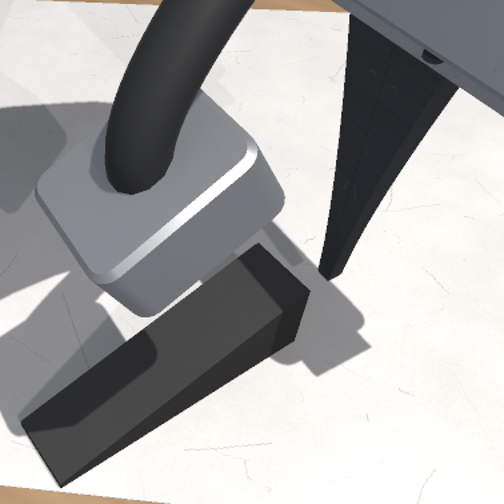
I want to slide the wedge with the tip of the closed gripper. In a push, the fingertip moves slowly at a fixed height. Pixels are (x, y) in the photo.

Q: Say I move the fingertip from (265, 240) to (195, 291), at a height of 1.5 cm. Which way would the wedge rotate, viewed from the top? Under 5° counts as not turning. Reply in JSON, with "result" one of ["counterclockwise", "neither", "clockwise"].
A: {"result": "neither"}
